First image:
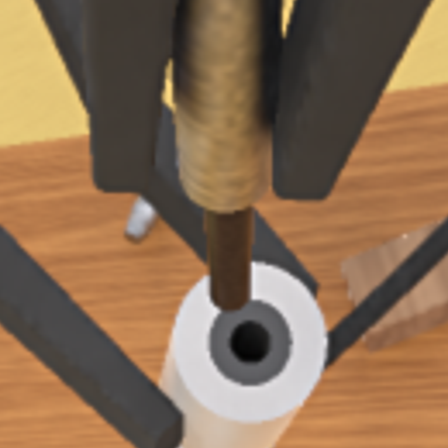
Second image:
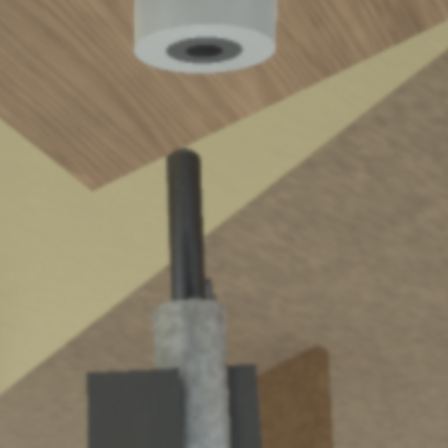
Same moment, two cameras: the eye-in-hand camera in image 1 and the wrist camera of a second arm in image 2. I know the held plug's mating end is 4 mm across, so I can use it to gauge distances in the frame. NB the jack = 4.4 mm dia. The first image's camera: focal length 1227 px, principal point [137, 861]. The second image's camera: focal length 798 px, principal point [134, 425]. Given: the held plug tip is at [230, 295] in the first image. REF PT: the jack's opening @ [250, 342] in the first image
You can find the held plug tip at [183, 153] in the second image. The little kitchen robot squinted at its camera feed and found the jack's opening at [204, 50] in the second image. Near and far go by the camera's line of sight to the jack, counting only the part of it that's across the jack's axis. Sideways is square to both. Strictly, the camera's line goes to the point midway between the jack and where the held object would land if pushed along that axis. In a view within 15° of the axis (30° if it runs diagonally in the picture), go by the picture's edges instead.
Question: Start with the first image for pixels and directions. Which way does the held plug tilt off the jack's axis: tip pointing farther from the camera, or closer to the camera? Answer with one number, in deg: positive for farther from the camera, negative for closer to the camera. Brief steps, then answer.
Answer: Tip at [230, 295]
30 mm back along its center line: [225, 49]
If it were straight, that would be at [290, 133]
The difference has a component of 54.5 px farther from the camera
At about 14.88 px/mm, that's 54.5 / 14.88 = 3.7 mm
Its rear end leans asin(3.7 / 30) = 7° that way, so its tip points closer to the camera
So: -7

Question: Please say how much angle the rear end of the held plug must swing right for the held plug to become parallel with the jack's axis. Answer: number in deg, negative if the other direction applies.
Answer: 12
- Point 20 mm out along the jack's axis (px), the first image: [285, 265]
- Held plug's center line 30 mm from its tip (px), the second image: [192, 417]
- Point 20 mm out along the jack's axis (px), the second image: [200, 229]
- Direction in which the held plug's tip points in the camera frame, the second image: [-0.03, -0.99, 0.12]
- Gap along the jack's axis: 12.0 mm
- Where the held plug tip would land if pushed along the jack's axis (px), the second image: [184, 41]
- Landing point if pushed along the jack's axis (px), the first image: [214, 339]

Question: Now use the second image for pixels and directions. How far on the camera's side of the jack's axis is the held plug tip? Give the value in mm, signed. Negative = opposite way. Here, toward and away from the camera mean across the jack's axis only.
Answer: 3.0

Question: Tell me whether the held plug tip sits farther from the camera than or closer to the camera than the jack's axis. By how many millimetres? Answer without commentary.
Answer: Closer, 3.0 mm
